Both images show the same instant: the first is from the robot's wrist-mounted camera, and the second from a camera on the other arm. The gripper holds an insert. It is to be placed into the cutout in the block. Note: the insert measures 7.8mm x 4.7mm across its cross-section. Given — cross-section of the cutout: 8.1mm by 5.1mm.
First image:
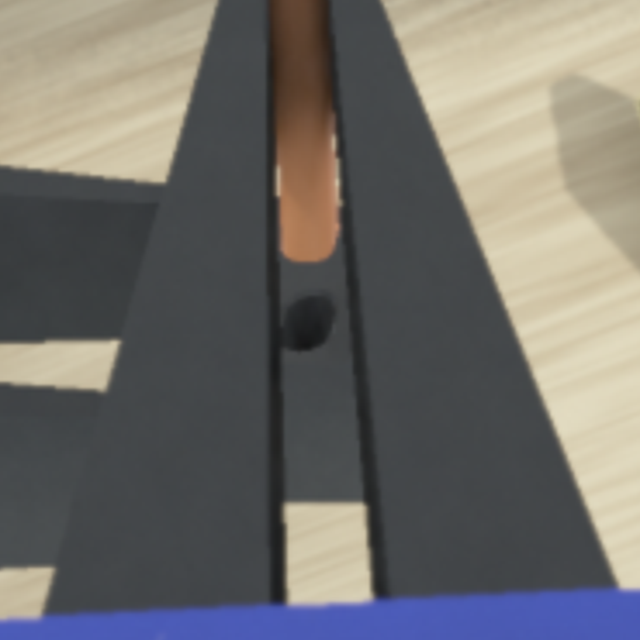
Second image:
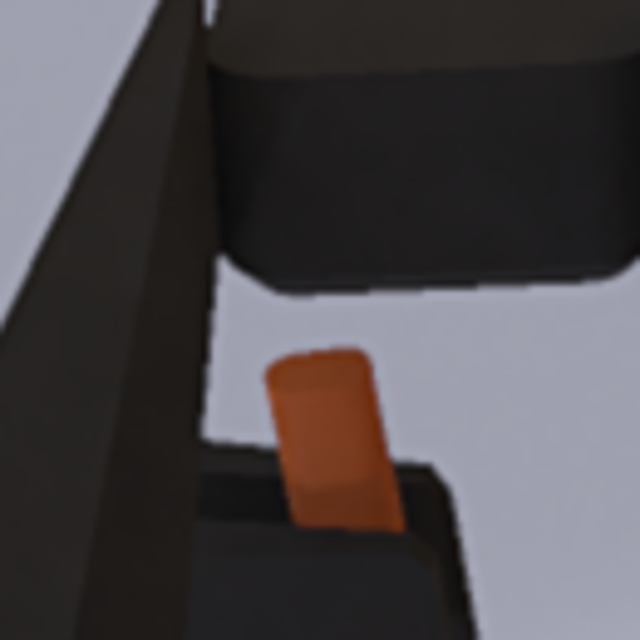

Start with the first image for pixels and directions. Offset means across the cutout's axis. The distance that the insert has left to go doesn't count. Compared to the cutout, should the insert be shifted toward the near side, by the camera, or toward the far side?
Toward the far side, 4.2 mm.

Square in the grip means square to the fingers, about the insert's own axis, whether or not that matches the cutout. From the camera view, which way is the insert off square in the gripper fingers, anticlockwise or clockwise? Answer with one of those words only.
clockwise

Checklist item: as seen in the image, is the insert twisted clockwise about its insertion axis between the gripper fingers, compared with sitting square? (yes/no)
Yes

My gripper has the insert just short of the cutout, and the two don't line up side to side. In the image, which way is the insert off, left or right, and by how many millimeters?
Right, 2.2 mm

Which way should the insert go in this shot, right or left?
It should go left.

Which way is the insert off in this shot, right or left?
It's off to the right.

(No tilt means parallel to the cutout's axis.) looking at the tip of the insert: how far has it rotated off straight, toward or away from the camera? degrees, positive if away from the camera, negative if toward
-3.5°

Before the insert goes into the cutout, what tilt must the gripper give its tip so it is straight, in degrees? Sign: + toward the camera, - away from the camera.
-3.5°

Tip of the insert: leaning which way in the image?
Left

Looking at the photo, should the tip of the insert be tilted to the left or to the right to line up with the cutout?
To the right.

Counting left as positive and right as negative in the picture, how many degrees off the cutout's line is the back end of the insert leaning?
-9.0°
